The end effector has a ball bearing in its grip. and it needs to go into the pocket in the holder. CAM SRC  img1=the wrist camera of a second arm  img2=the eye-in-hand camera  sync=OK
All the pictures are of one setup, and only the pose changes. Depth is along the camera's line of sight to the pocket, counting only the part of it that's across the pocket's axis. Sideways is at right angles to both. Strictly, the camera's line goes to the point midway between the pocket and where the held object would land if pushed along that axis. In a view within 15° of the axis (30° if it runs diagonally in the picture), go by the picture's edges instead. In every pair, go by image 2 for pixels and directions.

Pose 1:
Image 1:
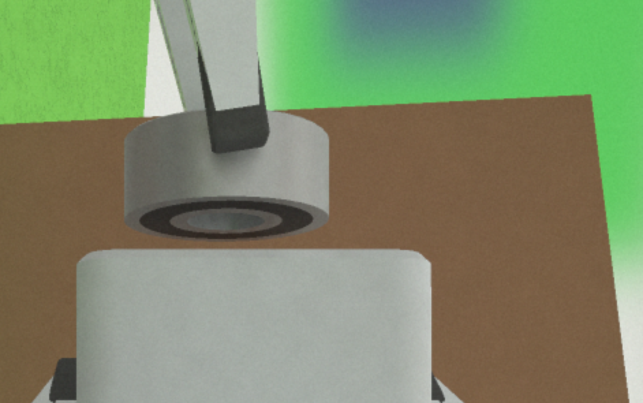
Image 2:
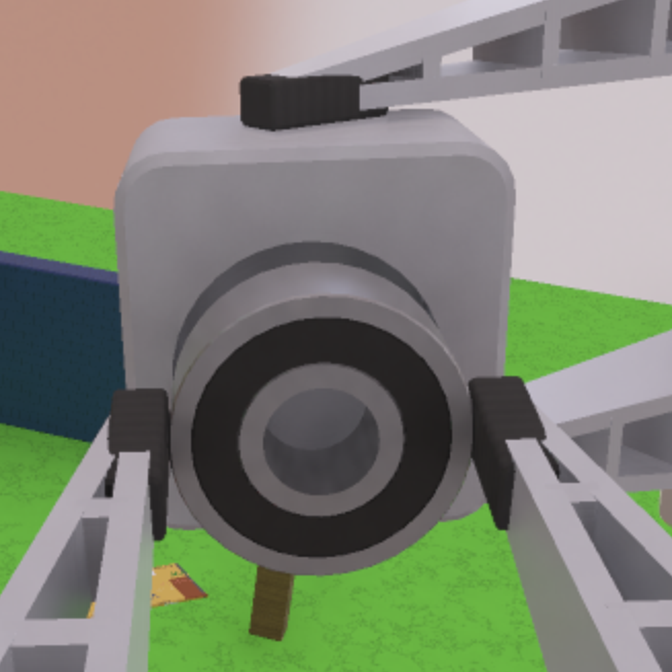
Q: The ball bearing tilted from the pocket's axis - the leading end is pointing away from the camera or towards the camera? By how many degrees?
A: 0 degrees
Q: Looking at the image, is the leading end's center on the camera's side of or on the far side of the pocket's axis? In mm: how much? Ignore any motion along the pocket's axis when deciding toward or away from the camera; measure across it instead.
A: 0 mm
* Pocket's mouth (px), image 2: (308, 375)
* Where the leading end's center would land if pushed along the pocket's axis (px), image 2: (307, 374)

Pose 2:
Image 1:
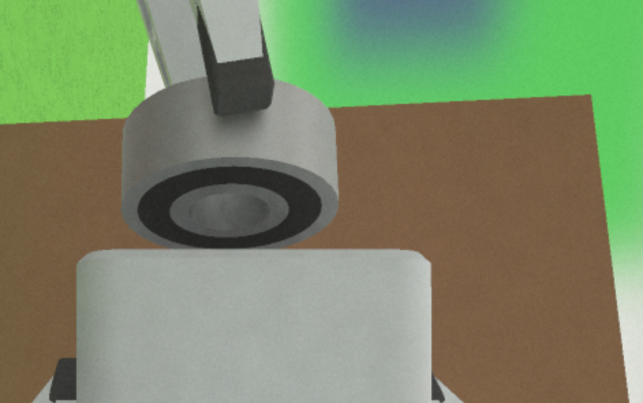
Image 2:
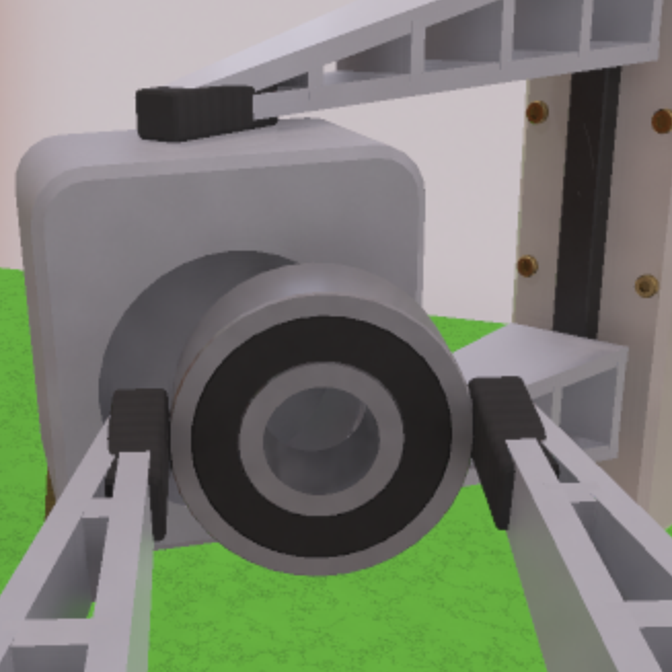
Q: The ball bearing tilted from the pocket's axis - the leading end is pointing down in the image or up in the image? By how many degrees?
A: 0 degrees
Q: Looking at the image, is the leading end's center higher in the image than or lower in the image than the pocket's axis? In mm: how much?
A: 1 mm higher
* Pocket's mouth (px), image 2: (235, 386)
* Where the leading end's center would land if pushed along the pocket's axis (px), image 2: (292, 378)

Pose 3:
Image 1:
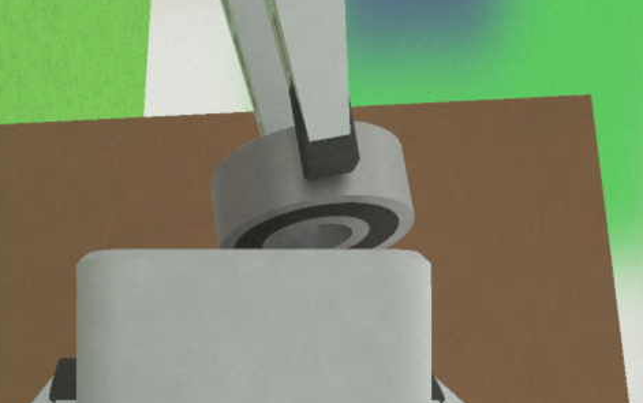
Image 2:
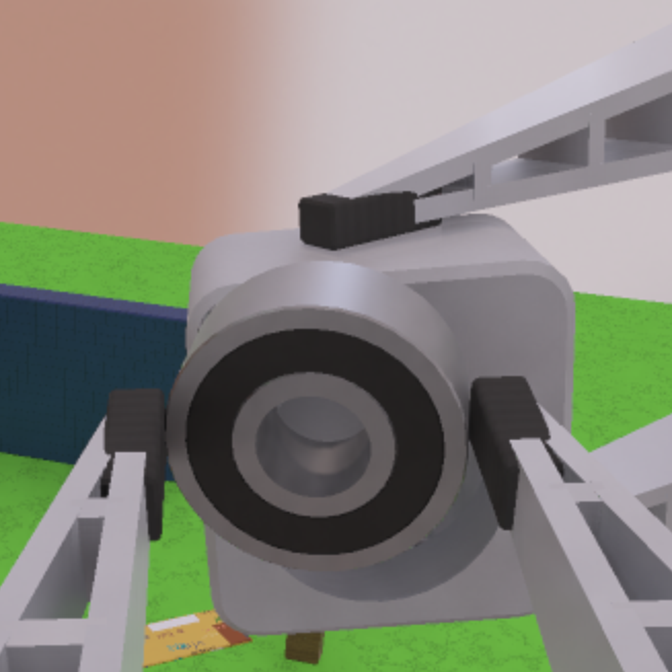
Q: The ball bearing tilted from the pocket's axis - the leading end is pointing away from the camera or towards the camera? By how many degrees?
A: 4 degrees towards
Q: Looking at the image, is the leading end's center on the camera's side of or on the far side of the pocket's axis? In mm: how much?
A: 19 mm to the camera's side
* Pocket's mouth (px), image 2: (378, 486)
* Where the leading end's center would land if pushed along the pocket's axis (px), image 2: (320, 374)

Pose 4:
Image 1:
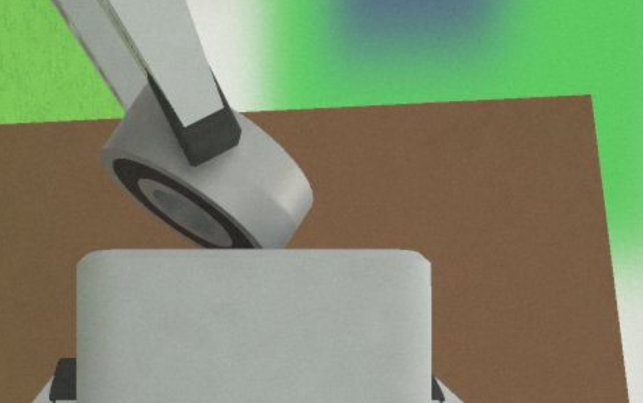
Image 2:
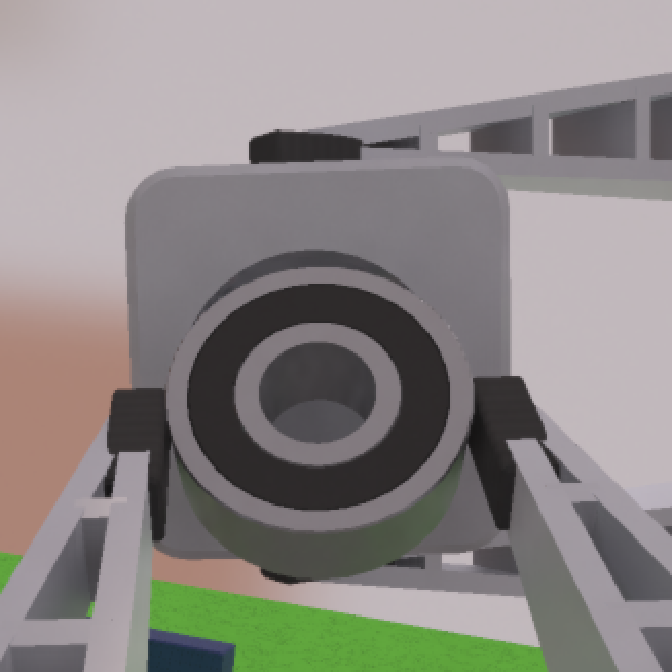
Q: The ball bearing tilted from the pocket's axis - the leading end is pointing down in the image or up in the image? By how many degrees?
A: 33 degrees down
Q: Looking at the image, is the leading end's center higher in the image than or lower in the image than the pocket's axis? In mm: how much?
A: 7 mm lower
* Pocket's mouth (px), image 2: (312, 386)
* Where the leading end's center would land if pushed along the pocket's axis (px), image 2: (315, 439)

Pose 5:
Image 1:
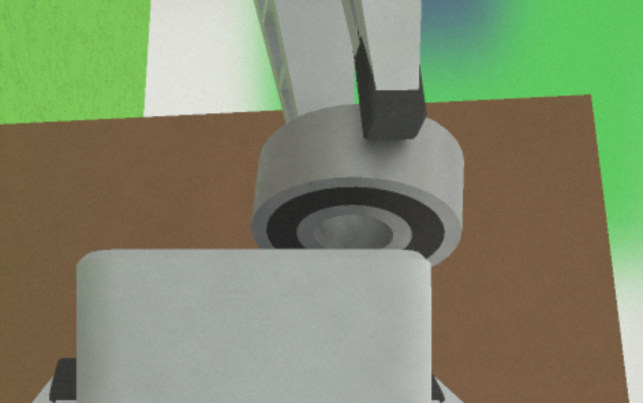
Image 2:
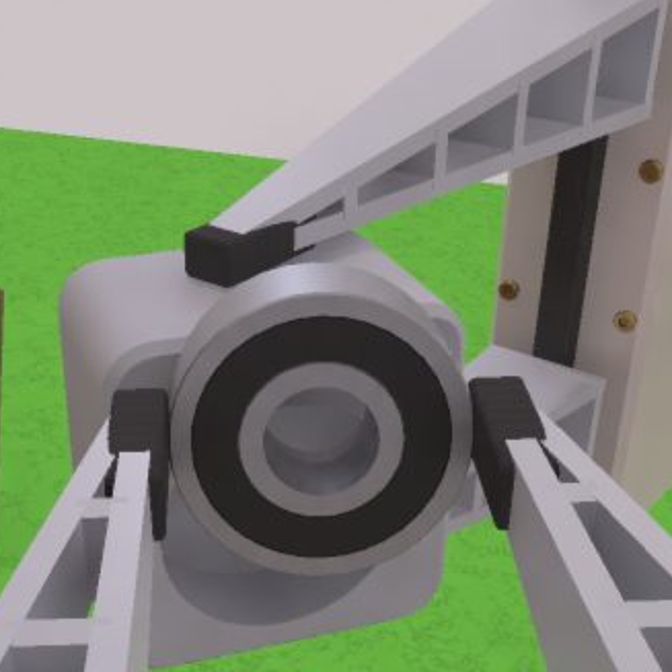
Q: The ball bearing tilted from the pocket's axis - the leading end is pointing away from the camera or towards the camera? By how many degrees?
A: 15 degrees away
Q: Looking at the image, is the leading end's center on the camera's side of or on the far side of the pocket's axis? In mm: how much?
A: 19 mm to the camera's side
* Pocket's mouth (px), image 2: (285, 520)
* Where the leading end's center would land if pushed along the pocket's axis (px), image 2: (293, 378)
